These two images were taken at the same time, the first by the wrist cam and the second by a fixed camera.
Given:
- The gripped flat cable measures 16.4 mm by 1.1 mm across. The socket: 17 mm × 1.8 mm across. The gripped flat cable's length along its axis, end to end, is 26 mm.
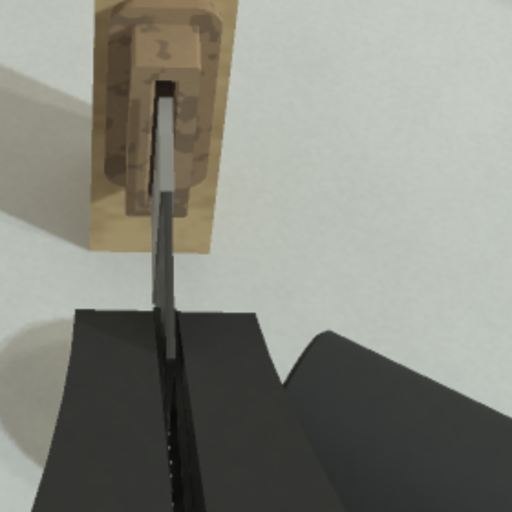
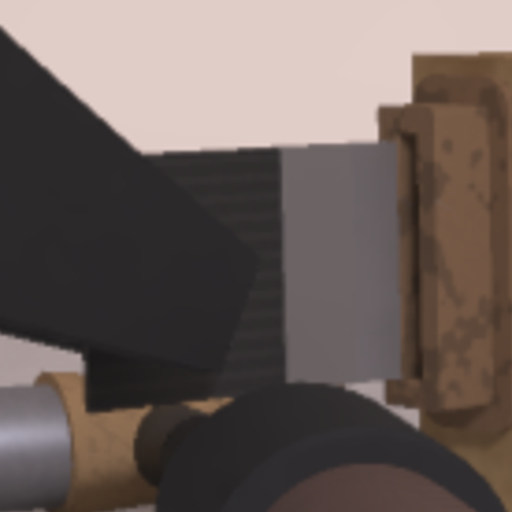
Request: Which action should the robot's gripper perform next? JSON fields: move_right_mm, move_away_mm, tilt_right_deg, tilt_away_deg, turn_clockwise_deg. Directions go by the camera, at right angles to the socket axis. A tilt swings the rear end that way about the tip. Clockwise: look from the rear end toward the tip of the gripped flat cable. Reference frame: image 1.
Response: {"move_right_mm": 0.0, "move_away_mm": 0.0, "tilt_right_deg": 0, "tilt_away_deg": 0, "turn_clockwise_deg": 0}
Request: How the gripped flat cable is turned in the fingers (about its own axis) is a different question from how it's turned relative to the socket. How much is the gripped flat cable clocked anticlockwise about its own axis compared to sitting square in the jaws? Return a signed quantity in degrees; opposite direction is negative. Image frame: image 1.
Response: 0.0
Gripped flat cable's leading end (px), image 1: x=161, y=158
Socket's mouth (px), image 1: x=161, y=146
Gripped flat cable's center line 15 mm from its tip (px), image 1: x=163, y=299
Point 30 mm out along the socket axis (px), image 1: x=166, y=446
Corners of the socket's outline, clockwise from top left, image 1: x=155, y=82, x=175, y=83, x=166, y=204, x=147, y=203
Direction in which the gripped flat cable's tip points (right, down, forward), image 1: [0.03, -0.76, 0.65]
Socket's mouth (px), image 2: x=408, y=259
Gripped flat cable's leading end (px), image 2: x=393, y=260
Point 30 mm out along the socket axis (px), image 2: x=44, y=289
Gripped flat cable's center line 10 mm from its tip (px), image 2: x=279, y=269
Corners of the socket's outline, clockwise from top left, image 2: x=397, y=135, x=414, y=136, x=419, y=381, x=402, y=379
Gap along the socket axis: 0.14 cm
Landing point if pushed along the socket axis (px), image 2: x=408, y=259
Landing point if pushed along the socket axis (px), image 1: x=161, y=146
